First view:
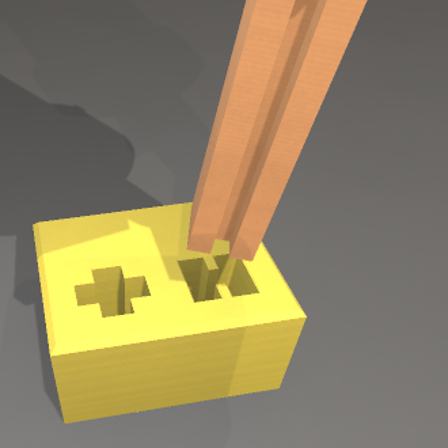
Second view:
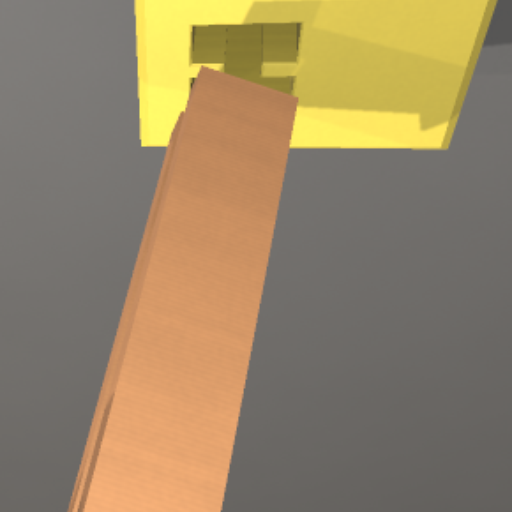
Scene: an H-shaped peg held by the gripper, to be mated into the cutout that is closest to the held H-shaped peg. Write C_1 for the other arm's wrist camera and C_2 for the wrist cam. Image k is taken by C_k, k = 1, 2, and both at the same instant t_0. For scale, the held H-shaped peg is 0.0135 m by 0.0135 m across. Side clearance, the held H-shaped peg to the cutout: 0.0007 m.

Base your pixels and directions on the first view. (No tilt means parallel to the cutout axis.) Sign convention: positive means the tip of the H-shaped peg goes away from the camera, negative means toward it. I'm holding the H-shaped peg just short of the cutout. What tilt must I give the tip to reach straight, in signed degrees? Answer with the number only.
-4

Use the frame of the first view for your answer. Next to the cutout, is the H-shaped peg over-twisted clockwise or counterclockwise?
clockwise

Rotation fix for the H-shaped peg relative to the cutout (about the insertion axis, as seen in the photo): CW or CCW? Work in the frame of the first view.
CCW

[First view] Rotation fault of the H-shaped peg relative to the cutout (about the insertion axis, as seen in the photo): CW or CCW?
CW

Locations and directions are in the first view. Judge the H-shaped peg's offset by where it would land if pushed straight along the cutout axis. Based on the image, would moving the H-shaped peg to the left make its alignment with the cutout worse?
Yes

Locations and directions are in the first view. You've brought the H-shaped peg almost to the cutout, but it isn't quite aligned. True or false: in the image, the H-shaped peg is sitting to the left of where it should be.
True

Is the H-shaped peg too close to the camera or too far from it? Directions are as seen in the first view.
Too close

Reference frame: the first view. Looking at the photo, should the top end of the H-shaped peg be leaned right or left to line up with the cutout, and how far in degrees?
Left, 8°

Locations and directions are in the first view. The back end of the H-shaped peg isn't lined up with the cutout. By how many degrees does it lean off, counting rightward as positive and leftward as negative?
+8°
